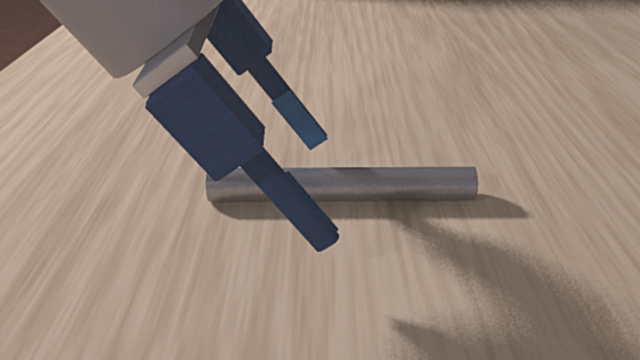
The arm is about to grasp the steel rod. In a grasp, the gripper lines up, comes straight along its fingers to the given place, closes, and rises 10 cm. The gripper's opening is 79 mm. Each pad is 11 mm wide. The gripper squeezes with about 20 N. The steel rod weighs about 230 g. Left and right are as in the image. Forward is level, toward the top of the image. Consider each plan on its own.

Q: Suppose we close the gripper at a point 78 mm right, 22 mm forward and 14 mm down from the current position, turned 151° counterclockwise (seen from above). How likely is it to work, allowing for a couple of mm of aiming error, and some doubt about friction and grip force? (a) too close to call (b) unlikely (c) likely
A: b

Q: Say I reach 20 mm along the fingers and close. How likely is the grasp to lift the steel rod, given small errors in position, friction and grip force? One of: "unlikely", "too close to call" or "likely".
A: likely

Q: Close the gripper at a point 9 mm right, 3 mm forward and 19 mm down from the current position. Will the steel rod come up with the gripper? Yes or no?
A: Yes

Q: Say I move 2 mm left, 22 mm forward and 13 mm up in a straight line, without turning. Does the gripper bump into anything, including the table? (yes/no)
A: no

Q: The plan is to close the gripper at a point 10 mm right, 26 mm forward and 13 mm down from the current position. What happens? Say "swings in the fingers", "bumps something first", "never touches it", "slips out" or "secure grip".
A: secure grip

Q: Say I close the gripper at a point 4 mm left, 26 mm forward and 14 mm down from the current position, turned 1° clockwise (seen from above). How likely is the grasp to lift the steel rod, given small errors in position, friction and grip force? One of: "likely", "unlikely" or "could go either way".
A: likely

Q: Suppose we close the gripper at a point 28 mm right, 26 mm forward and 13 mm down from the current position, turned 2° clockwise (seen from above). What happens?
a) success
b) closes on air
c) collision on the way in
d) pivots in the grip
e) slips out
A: a
